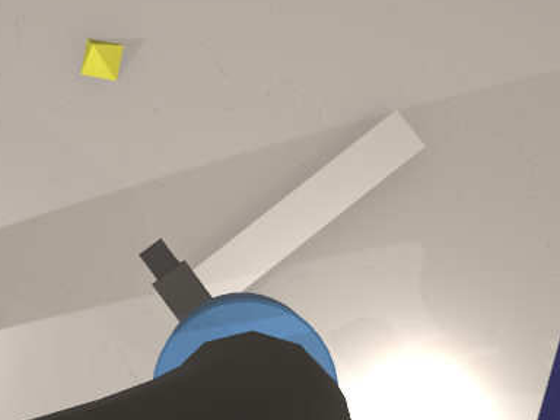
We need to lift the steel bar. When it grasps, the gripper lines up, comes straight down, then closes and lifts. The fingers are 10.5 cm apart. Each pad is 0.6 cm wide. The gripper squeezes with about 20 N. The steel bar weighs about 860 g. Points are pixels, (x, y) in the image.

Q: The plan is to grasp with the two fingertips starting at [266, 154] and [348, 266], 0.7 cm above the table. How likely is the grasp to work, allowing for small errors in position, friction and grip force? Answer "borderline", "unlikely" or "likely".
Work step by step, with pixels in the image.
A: Way in: clear.
The fingers overlap it by 0.9 cm from their tips.
Width at the pads: 3.4 cm
Once gripped, the pads press on it head-on.
Weight: about 860 g
Center of mass: [307, 209], 0.1 cm horizontally from the middle of where it's gripped
The pads can hold that.
Answer: likely
